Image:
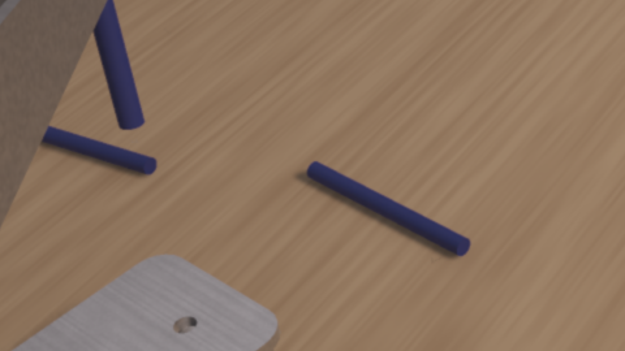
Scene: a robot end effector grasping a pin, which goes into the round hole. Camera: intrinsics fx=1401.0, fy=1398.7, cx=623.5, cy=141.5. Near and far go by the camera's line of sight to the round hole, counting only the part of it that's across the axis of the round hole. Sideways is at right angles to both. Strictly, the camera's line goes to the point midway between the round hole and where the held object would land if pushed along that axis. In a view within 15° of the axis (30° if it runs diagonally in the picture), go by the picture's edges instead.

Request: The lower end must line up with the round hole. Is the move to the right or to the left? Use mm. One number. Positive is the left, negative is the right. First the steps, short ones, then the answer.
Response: Lower end at (131, 123), round hole at (185, 324)
Gap along the axis ≈ 54.6 mm
Pushed straight in, it lands at (199, 322)
Its miss has a component of 14.4 px to the right
Scale that way ≈ 4.81 px/mm
Offset = 14.4 / 4.81 = 3.0 mm
Final answer: 3.0
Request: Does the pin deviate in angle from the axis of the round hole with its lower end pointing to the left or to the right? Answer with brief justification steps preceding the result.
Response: Lower end at (131, 123)
20 mm back along its center line: (107, 31)
If it were straight, that would be at (102, 38)
The difference has a component of 6.6 px to the right
At about 5.62 px/mm, that's 6.6 / 5.62 = 1.2 mm
Its back end leans asin(1.2 / 20) = 3° that way, so its lower end points to the left
Final answer: left
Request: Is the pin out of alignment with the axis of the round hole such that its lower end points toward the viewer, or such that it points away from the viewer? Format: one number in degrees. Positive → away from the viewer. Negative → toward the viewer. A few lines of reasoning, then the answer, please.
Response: Lower end at (131, 123)
20 mm back along its center line: (107, 31)
If it were straight, that would be at (102, 38)
The difference has a component of 6.1 px away from the viewer
At about 2.68 px/mm, that's 6.1 / 2.68 = 2.3 mm
Its back end leans asin(2.3 / 20) = 7° that way, so its lower end points toward the viewer
Final answer: -7
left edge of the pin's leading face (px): (118, 127)
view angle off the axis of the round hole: 49°
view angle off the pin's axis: 63°
